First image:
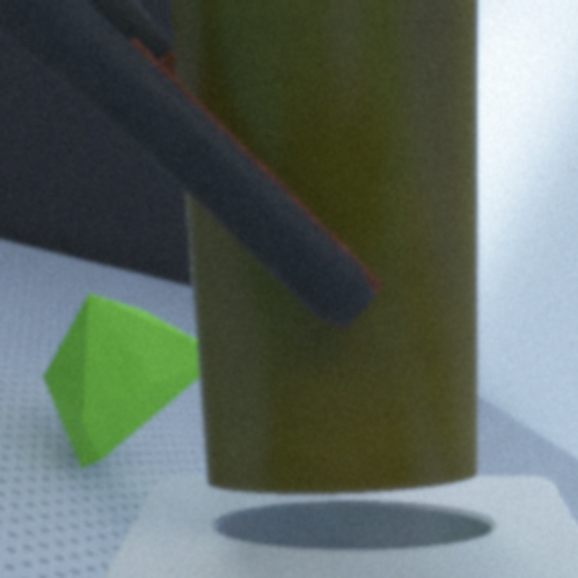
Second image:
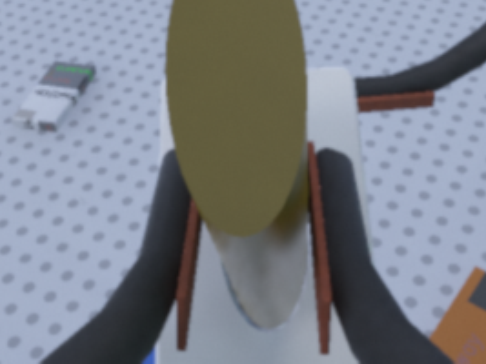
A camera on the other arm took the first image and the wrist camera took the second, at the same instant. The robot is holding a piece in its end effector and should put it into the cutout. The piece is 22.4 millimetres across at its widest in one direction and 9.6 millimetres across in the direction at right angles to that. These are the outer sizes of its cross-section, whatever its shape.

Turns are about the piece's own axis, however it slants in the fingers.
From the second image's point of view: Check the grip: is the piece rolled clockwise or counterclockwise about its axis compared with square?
Counterclockwise
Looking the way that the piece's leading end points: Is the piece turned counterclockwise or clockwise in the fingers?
Counterclockwise
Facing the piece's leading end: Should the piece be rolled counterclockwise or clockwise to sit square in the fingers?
Counterclockwise
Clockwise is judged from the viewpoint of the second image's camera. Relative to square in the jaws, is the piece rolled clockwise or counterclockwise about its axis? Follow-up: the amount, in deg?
Counterclockwise, 5°
